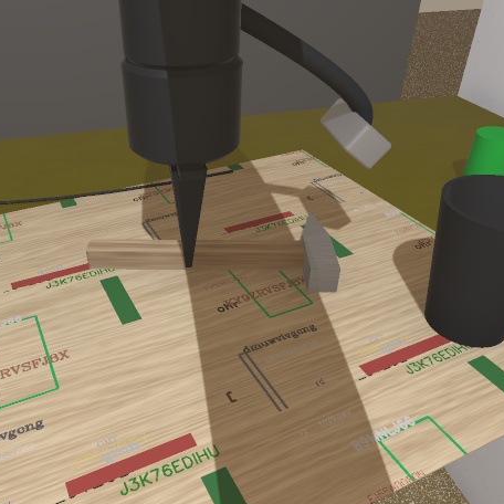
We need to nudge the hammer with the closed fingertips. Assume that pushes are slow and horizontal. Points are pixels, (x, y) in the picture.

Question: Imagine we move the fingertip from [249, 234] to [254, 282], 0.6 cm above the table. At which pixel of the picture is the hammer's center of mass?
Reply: [302, 255]

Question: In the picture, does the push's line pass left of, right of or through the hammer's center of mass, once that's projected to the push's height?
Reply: Left of it

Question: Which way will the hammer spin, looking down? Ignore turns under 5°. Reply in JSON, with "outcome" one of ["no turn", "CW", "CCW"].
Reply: {"outcome": "CCW"}
